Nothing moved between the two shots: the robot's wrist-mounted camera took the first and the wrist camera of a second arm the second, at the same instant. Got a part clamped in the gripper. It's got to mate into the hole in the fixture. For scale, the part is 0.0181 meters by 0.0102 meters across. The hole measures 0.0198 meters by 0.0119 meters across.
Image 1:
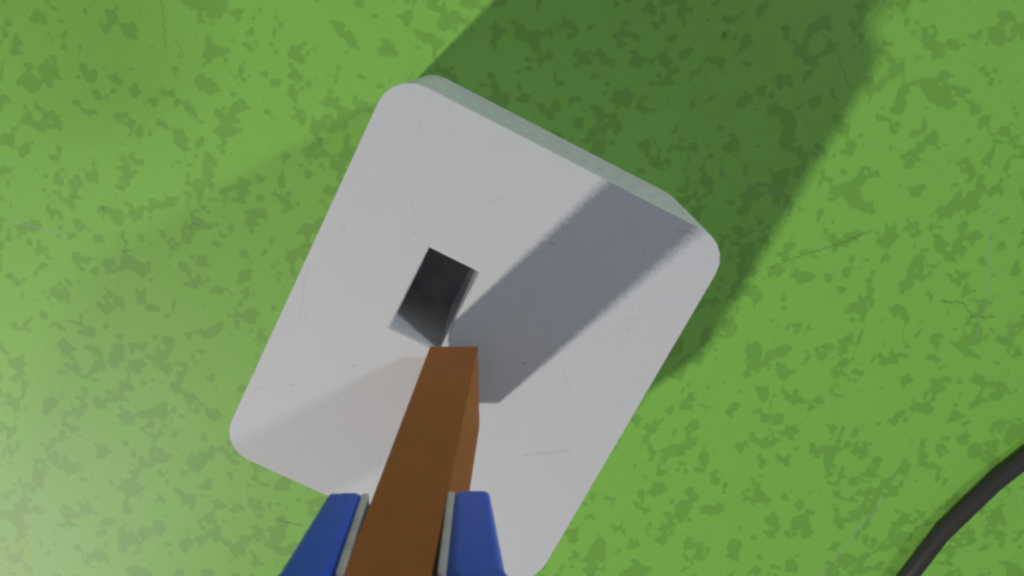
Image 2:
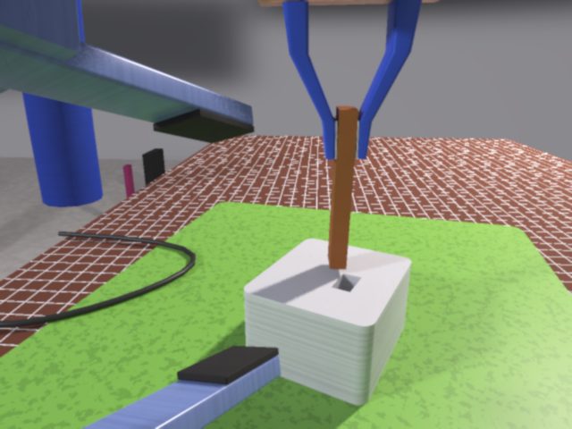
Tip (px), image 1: (455, 386)
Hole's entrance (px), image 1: (434, 299)
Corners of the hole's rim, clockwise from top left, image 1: (429, 247), (479, 272), (439, 350), (389, 327)
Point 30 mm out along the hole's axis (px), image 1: (419, 344)
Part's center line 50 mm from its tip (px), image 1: (429, 490)
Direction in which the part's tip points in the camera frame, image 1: [0.02, -0.23, 0.97]
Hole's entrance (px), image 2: (346, 282)
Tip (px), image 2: (336, 262)
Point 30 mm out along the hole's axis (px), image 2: (349, 235)
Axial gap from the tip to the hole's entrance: 4.1 mm
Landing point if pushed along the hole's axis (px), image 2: (336, 268)
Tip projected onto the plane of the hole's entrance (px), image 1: (456, 379)

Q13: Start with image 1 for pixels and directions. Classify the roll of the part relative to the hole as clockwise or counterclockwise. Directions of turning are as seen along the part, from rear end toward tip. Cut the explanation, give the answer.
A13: Counterclockwise

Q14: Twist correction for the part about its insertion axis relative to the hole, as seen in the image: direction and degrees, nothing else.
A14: clockwise 28°

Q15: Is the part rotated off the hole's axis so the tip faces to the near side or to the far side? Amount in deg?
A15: Far side, 2 degrees

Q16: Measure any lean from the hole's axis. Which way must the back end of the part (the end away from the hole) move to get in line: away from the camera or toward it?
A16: Away from the camera

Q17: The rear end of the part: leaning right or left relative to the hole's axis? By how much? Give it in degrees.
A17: Left, 1 degree

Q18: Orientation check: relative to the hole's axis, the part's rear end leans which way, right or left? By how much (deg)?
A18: Left, 1 degree

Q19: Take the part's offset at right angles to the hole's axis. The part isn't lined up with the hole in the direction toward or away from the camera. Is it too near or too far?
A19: Too far

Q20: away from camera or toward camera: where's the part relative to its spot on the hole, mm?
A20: away from camera, 16.6 mm

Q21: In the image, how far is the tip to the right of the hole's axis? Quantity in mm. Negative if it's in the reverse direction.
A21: 8.9

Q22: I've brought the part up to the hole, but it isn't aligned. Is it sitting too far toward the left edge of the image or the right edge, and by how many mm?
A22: The right edge, 8.9 mm
